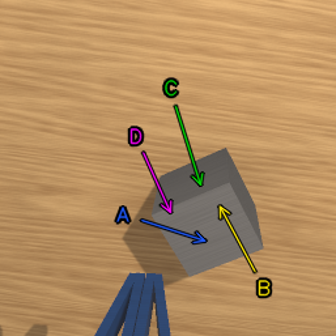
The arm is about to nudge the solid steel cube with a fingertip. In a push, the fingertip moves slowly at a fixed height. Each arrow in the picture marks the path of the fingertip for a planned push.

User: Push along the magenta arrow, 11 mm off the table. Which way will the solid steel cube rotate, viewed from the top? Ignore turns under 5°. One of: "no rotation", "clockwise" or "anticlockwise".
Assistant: anticlockwise
